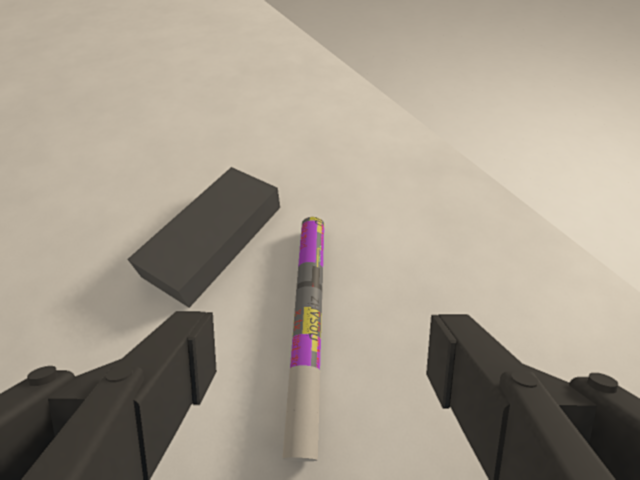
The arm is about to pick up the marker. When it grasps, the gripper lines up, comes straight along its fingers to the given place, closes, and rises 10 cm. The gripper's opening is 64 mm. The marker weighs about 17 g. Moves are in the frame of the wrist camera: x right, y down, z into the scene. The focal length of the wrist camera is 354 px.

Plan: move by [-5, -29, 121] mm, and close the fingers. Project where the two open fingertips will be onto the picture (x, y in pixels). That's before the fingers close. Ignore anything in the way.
[262, 242] and [362, 243]

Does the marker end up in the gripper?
Yes.

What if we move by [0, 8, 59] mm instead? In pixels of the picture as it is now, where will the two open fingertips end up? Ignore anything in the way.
[252, 321] and [389, 323]

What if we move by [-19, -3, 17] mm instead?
[175, 320] and [359, 322]
